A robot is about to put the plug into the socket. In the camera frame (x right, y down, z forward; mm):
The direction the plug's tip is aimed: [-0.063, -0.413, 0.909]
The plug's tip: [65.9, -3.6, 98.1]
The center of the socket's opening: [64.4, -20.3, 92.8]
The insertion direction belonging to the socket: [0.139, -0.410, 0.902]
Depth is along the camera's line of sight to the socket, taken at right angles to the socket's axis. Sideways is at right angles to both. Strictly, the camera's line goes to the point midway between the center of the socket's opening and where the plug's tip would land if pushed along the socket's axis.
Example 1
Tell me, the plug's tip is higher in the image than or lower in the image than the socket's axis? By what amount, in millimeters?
Lower, 14.4 mm
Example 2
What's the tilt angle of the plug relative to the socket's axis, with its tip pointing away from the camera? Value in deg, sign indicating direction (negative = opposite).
-10
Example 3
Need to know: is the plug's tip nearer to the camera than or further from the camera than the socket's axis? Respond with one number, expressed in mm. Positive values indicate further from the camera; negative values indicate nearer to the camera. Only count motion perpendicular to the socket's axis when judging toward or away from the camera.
9.9
